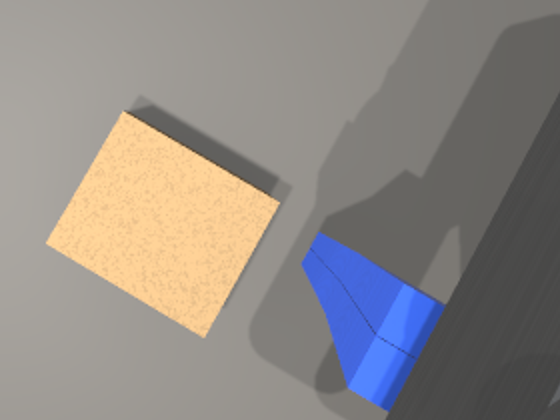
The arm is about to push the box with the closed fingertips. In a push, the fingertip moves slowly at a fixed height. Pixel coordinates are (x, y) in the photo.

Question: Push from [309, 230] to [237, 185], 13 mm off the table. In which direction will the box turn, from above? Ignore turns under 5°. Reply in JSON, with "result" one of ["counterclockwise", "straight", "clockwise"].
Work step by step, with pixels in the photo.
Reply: In the photo, it goes mostly left.
The center of mass is at [163, 215].
The push's line passes above the center of mass.
Pushing left, above the center of mass, turns it counterclockwise.
Answer: {"result": "counterclockwise"}
